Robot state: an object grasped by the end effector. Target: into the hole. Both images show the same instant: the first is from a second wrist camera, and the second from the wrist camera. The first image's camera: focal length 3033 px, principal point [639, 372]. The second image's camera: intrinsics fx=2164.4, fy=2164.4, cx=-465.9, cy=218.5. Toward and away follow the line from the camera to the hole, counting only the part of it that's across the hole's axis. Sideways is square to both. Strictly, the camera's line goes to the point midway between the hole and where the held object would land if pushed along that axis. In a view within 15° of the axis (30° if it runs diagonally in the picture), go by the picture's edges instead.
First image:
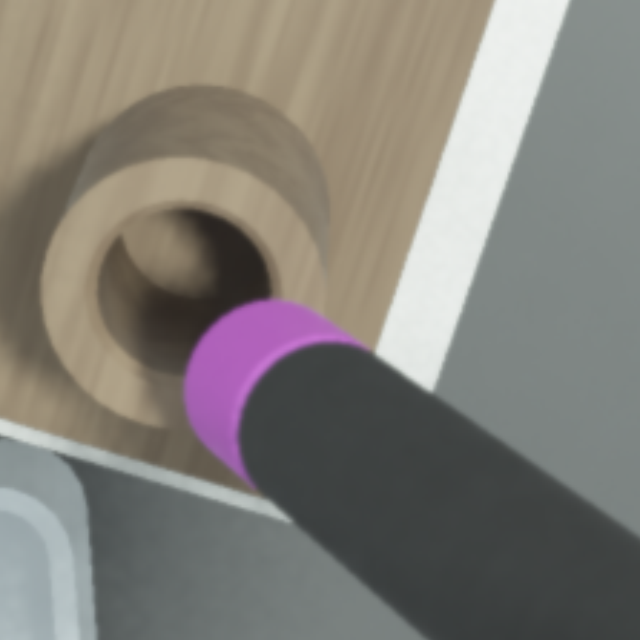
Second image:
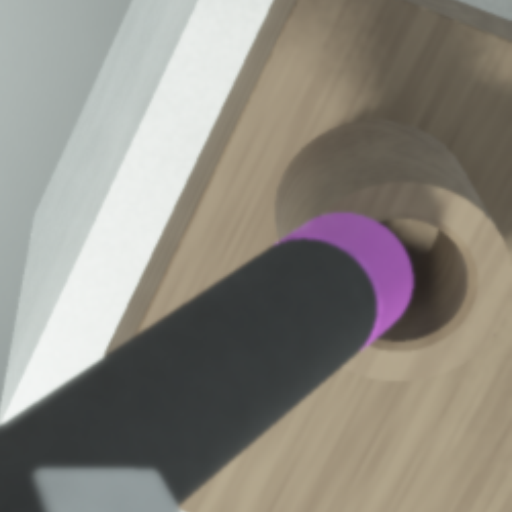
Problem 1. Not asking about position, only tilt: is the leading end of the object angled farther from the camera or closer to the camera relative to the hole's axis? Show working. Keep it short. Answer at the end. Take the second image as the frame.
Leading end at [349, 272]
50 mm back along its center line: [118, 446]
If it were straight, that would be at [421, 502]
The difference has a component of 113.9 px closer to the camera
At about 15.01 px/mm, that's 113.9 / 15.01 = 7.6 mm
Its rear end leans asin(7.6 / 50) = 9° that way, so its leading end points farther from the camera
Final answer: Farther
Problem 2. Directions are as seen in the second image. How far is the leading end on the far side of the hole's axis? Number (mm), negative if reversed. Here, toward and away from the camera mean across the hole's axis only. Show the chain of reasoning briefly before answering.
The second image: leading end at [349, 272], hole at [400, 283]
The first image: leading end at [262, 380], hole at [183, 295]
Let g be the gap along the axis, d the offset away from the second image's camera, and s the offset to the right in the second image
s ≈ -3.6 mm
In the second image it looks -2.1 mm out along the axis: 0.3 g + 0.95 d + 0.03 s = -2.1
In the first image it looks 4.0 mm out along the axis: 0.26 g - 0.76 d + 0.59 s = 4.0
Solving: g = 9.1 mm, d = -5.0 mm
Final answer: -5.0
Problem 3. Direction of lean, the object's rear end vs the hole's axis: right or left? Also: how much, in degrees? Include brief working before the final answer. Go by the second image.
Leading end at [349, 272]
50 mm back along its center line: [118, 446]
If it were straight, that would be at [421, 502]
The difference has a component of 270.7 px left
At about 16.34 px/mm, that's 270.7 / 16.34 = 16.6 mm
Its rear end leans asin(16.6 / 50) = 19° that way, so its leading end points right
Final answer: 19 degrees left
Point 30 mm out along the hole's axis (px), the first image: [151, 434]
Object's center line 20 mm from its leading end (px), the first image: [382, 473]
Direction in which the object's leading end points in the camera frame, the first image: [-0.44, -0.26, 0.86]
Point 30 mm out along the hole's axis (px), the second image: [444, 399]
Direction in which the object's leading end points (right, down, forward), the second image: [0.59, -0.21, 0.78]
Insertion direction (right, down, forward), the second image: [0.26, -0.26, 0.93]
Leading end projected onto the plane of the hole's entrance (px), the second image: [340, 243]
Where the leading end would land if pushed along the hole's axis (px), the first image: [267, 340]
